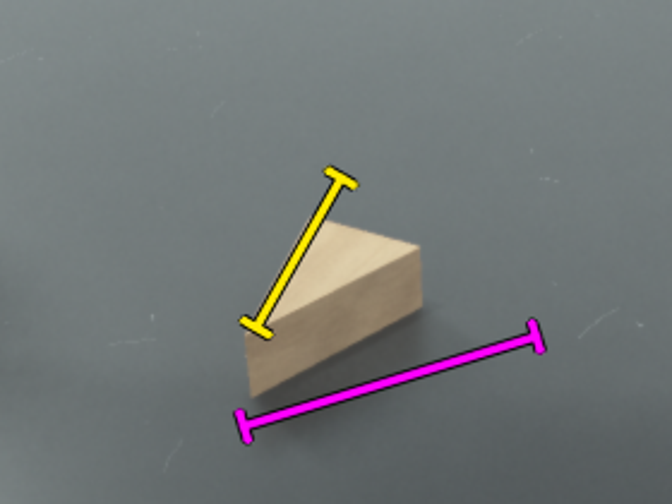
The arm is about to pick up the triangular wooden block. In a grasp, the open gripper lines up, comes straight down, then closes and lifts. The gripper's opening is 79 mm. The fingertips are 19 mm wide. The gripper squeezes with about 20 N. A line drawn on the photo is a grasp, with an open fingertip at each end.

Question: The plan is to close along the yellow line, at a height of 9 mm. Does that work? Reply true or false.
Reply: false
